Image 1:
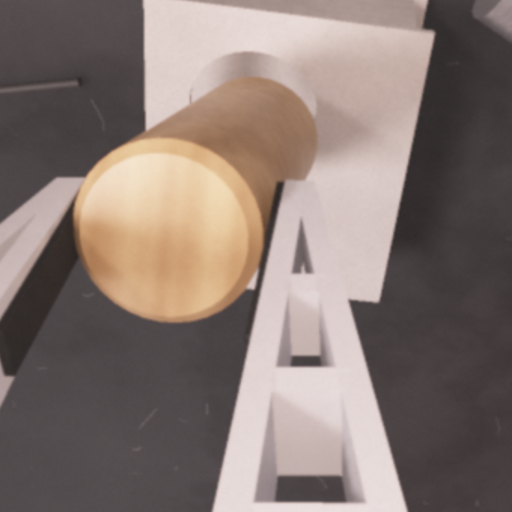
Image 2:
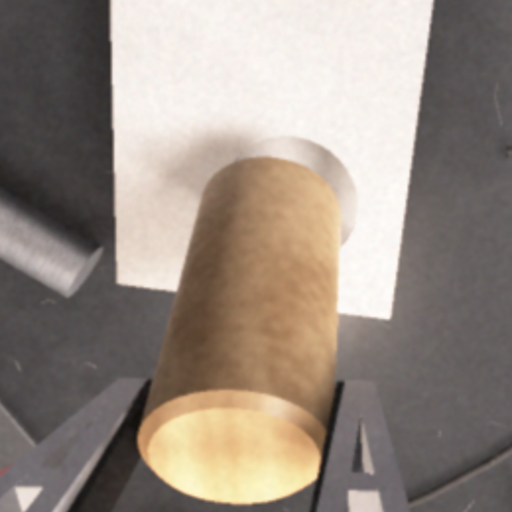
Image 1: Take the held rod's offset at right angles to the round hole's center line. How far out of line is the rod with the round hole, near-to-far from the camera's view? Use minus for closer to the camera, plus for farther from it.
+1 mm

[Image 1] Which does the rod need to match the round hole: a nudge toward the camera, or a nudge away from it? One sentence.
It needs a nudge toward the camera.

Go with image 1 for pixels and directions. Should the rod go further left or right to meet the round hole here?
left

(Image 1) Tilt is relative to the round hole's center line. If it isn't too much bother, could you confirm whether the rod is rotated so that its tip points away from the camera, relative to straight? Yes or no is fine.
Yes

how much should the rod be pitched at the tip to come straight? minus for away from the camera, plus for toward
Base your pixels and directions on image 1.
+19.3°

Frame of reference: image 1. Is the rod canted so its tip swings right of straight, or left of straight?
Right

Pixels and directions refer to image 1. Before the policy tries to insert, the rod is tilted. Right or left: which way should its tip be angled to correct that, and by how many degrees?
Left, 9.3 degrees
